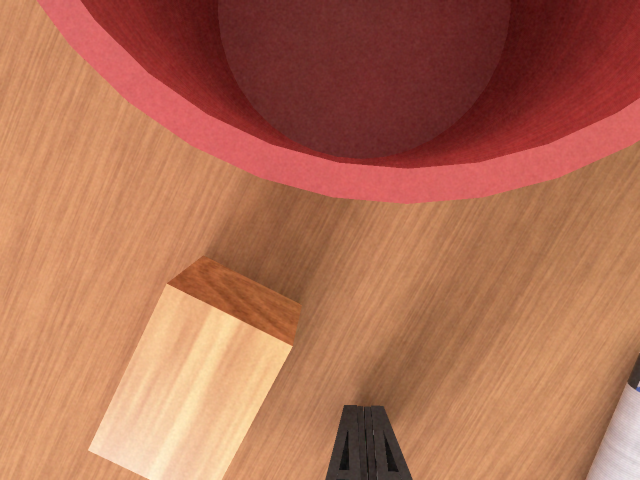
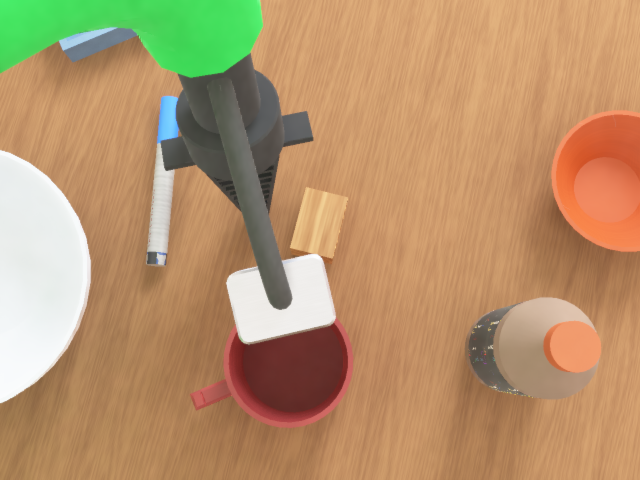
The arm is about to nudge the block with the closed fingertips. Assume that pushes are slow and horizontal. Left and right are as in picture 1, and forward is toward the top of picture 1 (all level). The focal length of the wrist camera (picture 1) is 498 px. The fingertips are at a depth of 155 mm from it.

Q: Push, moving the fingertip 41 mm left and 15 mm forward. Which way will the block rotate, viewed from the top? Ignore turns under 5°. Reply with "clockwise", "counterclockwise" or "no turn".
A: clockwise

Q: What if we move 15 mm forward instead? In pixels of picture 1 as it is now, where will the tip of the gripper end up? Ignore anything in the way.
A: [363, 380]

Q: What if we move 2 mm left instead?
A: [355, 426]

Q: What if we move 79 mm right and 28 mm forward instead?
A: [632, 344]

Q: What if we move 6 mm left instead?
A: [343, 426]
